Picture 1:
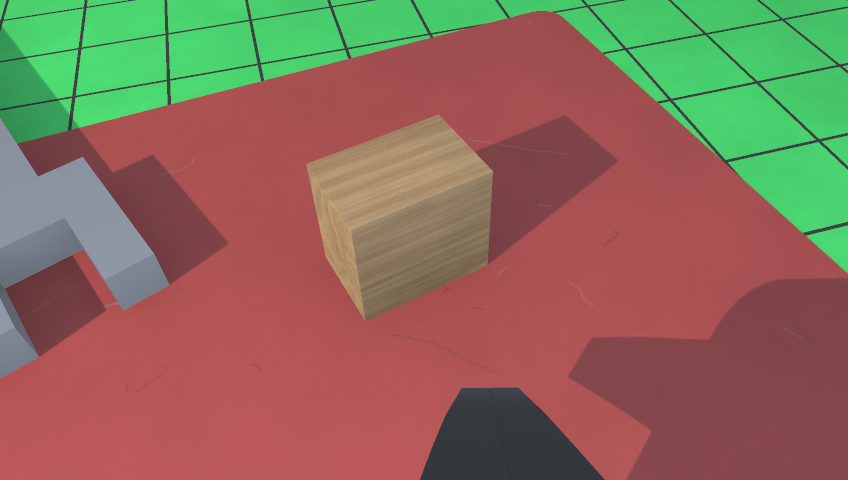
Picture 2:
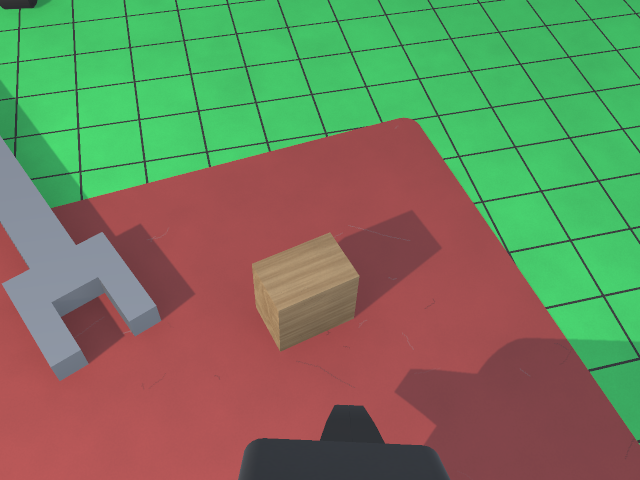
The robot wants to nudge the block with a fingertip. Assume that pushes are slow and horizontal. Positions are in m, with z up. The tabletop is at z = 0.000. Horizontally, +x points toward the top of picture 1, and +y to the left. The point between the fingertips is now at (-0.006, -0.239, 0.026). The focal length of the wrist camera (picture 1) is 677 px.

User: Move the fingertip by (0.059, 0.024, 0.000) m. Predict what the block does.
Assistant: It slides, and turns clockwise by about 30° (seen from above).

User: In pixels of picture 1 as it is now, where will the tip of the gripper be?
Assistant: (386, 210)

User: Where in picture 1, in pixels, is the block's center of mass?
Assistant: (402, 217)
